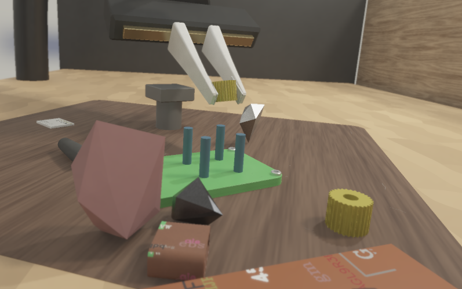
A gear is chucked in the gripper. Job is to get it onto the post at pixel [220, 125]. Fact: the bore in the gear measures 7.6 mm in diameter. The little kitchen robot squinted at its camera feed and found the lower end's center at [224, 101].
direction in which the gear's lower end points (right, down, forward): [0.09, 0.99, 0.06]
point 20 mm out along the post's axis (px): [222, 98]
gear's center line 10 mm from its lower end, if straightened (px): [225, 89]
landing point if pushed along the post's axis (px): [223, 117]
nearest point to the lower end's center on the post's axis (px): [222, 107]
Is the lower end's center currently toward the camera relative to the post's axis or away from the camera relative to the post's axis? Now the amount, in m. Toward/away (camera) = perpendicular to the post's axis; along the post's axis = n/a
Hard to tell from this view: probably between 0.0190 m away and 0.0330 m away. I'd look again from closer, or from another side.
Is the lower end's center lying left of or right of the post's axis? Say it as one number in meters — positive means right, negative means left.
0.0015
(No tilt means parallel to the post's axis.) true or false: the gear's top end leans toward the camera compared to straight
false
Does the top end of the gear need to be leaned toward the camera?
Yes
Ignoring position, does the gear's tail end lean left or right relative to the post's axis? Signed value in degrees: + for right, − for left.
-8.4
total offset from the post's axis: 0.0303 m
